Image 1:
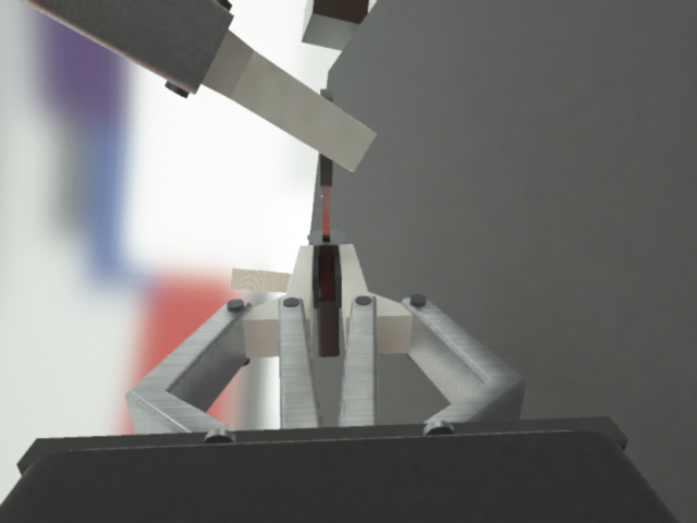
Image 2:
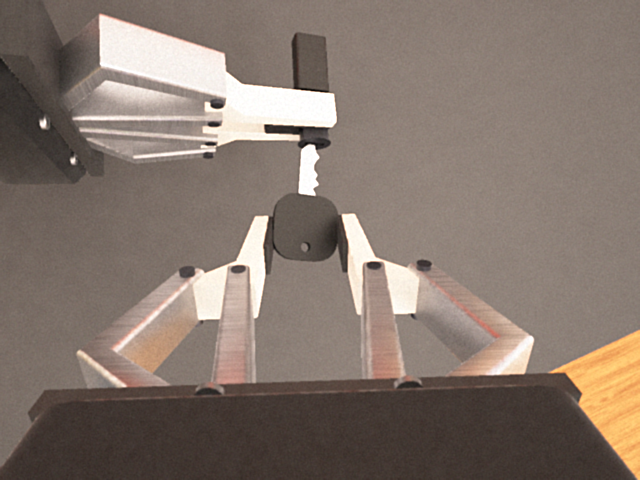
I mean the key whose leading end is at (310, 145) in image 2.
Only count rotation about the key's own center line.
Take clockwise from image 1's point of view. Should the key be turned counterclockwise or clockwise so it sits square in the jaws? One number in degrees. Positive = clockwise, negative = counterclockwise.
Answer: -17
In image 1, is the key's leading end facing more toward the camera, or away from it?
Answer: Away
